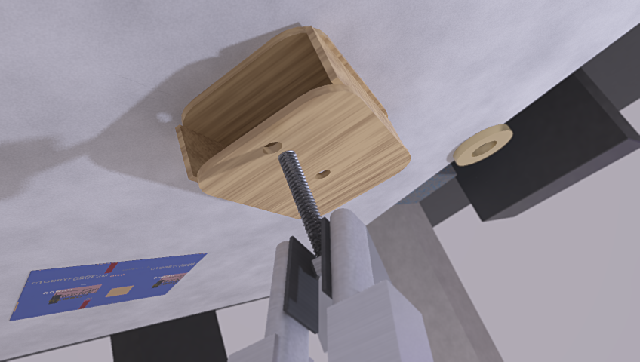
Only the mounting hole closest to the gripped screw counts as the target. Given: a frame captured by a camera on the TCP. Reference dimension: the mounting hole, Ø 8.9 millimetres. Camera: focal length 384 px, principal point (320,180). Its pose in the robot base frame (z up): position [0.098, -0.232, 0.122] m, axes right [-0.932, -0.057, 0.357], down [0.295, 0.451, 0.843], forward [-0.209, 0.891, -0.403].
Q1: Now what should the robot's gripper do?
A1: Move the gripped screw 4.4 mm left and 0.6 mm to the far side. Then push it straight in.

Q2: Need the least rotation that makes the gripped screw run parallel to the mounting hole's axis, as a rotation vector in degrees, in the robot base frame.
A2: [0, 0, 0]

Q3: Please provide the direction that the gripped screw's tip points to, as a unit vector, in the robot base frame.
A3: [0.00, 0.00, -1.00]
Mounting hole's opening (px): (272,148)
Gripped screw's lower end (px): (286,155)
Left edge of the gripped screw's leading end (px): (277,158)
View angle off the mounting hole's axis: 59 deg
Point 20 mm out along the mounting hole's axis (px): (287,187)
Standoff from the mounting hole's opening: 5.9 mm
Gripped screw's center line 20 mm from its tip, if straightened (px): (302,195)
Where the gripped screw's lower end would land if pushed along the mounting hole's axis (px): (282,143)
